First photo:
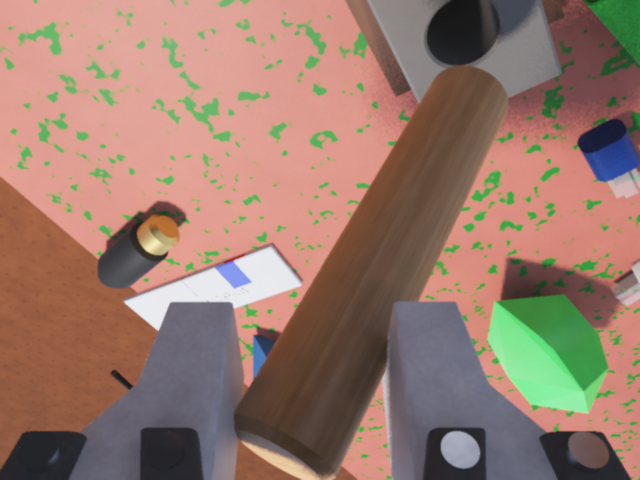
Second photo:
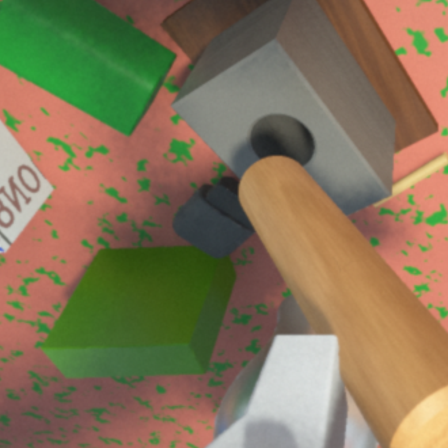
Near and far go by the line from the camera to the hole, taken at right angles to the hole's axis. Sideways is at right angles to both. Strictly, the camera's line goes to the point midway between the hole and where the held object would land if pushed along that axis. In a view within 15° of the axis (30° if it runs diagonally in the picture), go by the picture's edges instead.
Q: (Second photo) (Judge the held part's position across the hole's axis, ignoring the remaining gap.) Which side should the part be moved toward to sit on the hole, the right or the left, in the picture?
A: left
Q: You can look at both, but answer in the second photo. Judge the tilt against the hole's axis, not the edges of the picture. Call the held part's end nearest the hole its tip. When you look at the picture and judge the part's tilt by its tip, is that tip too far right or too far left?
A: The tip is too far left.
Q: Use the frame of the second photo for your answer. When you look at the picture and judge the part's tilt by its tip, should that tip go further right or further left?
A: The tip should go further right.
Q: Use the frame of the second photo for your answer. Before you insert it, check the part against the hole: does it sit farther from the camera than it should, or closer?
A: Closer
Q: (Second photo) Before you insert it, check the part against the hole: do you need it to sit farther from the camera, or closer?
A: Farther
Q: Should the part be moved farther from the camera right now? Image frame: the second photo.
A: Yes
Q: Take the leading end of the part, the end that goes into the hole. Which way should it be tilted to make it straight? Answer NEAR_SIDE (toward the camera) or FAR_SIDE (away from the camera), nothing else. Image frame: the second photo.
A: NEAR_SIDE
